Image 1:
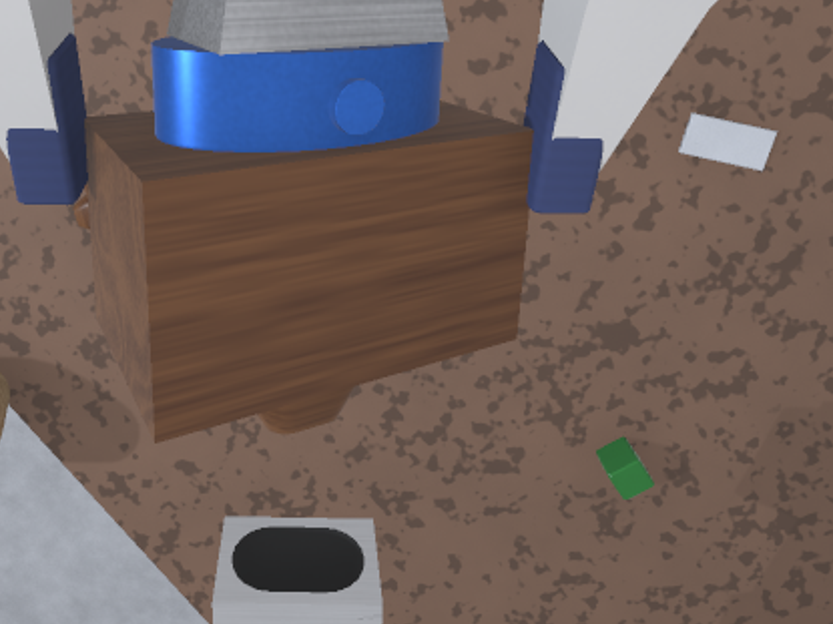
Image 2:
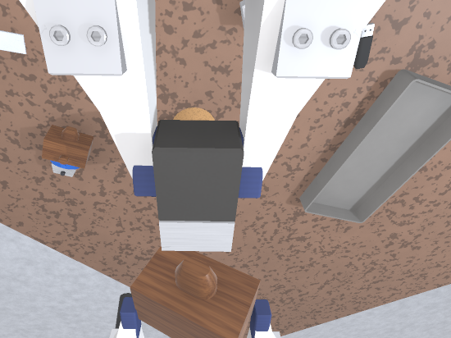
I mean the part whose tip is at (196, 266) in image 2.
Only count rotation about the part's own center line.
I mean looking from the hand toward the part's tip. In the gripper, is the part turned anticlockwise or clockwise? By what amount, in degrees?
anticlockwise, 27°
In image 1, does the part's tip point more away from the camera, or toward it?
away
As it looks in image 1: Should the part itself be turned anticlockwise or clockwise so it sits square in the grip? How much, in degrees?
clockwise, 27°
